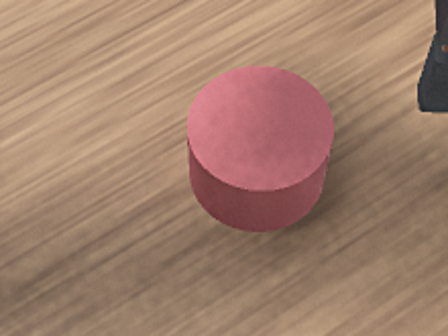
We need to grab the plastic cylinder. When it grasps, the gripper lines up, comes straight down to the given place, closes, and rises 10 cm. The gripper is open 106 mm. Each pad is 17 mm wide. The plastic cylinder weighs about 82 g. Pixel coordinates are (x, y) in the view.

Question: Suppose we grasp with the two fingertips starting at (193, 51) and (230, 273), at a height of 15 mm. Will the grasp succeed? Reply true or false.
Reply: true
